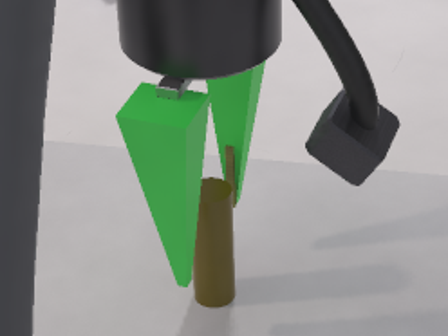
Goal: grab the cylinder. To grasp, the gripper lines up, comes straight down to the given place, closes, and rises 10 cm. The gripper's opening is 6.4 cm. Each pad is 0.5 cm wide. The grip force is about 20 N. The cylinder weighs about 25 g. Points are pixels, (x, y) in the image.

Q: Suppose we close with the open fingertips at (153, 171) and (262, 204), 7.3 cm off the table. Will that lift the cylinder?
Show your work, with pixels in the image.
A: Way in: clear.
Between the pads: nothing. They close 0.3 cm short of it.
Answer: No.
